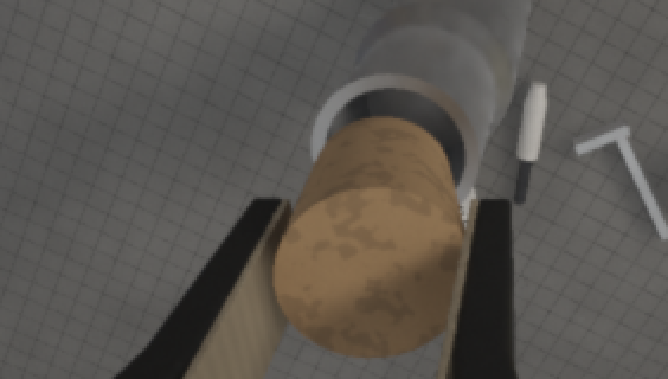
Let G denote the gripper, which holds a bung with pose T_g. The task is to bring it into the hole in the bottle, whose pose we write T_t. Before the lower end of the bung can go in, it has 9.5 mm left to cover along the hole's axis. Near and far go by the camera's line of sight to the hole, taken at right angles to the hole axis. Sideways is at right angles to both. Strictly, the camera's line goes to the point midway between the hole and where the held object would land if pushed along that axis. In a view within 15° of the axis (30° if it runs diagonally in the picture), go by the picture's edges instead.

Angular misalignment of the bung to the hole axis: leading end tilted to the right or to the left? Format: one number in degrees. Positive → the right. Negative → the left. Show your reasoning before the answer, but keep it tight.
Leading end at [382, 180]
20 mm back along its center line: [377, 240]
If it were straight, that would be at [350, 242]
The difference has a component of 23.1 px to the right
At about 7.32 px/mm, that's 23.1 / 7.32 = 3.2 mm
Its rear end leans asin(3.2 / 20) = 9° that way, so its leading end points to the left
So: -9

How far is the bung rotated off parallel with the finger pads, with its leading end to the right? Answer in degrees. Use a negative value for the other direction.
-11

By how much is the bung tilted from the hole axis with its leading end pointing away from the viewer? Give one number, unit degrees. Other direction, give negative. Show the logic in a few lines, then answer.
Leading end at [382, 180]
20 mm back along its center line: [377, 240]
If it were straight, that would be at [350, 242]
The difference has a component of 11.9 px toward the viewer
At about 6.29 px/mm, that's 11.9 / 6.29 = 1.9 mm
Its rear end leans asin(1.9 / 20) = 5° that way, so its leading end points away from the viewer
So: 5

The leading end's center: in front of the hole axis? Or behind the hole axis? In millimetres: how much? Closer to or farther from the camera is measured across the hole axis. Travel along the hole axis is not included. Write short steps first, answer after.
Leading end at [382, 180], hole at [395, 154]
Gap along the axis ≈ 9.5 mm
Pushed straight in, it lands at [395, 156]
Its miss has a component of 1.7 px away from the viewer
Scale that way ≈ 5.26 px/mm
Offset = 1.7 / 5.26 = 0.3 mm
So: 0.3 mm behind
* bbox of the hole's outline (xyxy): [325, 88, 465, 216]
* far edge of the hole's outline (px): [367, 209]
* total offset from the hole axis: 0.3 mm
